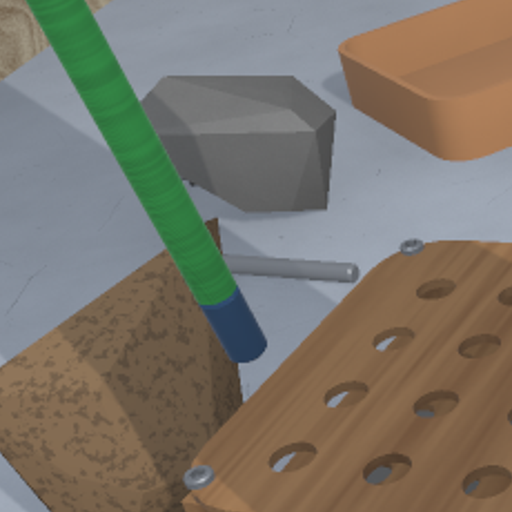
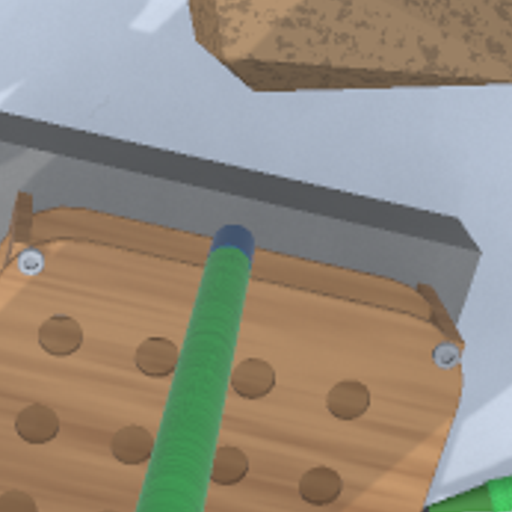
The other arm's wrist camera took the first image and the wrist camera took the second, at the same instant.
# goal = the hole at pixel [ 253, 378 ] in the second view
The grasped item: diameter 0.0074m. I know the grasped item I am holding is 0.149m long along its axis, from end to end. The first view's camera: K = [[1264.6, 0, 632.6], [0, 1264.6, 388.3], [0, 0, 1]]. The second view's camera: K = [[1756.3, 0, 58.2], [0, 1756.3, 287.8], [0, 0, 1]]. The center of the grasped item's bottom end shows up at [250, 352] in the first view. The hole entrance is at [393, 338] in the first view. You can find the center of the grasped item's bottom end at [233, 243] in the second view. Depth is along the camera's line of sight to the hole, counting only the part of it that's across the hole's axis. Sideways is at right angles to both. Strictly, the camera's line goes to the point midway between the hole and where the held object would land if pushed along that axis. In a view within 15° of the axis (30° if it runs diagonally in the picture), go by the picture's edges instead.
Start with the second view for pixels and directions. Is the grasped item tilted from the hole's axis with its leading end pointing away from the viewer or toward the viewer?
Away
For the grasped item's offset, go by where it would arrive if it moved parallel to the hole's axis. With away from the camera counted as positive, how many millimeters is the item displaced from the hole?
-26.1 mm
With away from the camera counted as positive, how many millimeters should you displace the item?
26.1 mm
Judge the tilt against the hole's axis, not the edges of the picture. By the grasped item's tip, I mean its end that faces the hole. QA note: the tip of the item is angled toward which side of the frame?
Right
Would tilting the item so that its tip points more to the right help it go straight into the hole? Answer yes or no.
no
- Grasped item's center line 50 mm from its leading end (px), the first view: [122, 120]
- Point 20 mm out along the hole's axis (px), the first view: [366, 243]
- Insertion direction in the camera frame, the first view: [0.13, 0.81, 0.57]
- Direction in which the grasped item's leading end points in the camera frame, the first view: [0.19, 0.71, 0.68]
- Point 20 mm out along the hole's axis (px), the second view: [265, 426]
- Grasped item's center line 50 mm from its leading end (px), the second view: [211, 336]
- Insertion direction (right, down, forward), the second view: [0.00, -0.35, 0.94]
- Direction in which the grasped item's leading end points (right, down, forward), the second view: [0.16, -0.29, 0.94]
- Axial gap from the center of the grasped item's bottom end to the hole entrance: 1.5 mm
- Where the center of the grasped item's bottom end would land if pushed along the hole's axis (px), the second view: [232, 240]
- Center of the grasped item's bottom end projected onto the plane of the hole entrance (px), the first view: [252, 359]
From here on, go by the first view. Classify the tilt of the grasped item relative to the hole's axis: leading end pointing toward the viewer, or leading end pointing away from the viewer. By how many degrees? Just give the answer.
Away, 7 degrees
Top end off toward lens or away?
toward
